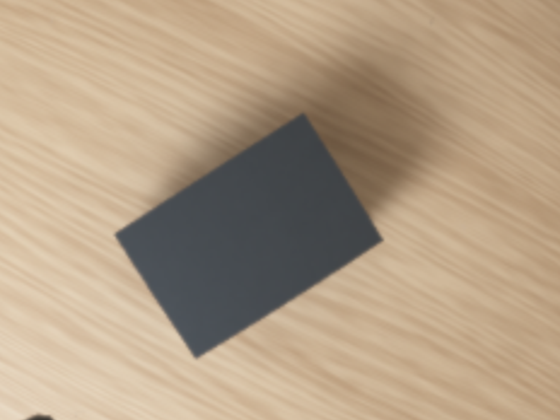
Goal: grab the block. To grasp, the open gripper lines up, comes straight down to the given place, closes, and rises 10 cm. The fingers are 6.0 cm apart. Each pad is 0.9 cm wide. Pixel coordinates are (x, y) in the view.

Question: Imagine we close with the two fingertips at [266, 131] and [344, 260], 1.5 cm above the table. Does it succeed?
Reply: Yes
